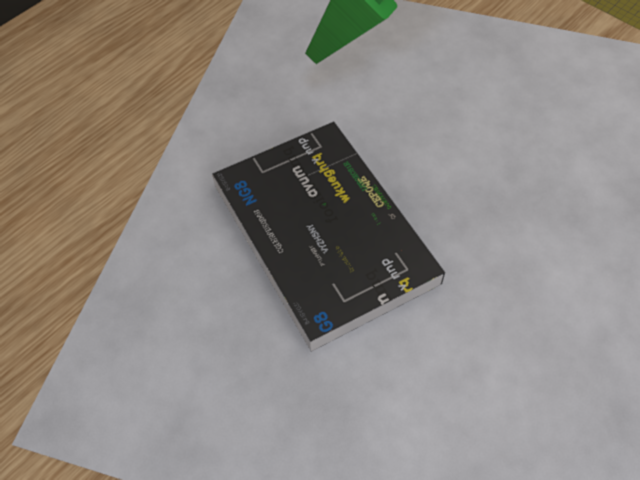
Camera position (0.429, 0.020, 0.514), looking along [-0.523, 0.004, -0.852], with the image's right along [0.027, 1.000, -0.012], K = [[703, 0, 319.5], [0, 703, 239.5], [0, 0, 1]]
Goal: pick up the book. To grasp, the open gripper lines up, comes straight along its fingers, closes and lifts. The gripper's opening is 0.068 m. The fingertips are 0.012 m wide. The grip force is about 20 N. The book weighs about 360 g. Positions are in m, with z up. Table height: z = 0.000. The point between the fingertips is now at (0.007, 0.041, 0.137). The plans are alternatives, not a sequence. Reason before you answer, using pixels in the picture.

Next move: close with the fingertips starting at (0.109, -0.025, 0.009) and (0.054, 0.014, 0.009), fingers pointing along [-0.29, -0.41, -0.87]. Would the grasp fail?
Open fingertips: (264, 231) and (309, 177)
Their height above the table: 0.009 m
Way in: a finger hits the book at (274, 233).
Answer: Yes.

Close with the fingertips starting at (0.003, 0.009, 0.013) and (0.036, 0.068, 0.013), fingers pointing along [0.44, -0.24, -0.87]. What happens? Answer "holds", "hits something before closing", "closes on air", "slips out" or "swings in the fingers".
Open fingertips: (302, 130) and (368, 156)
Their height above the table: 0.013 m
Way in: clear.
The fingers overlap it by 0.011 m from their tips.
They meet a corner or a slope.
That's too steep for friction to hold.
Answer: slips out
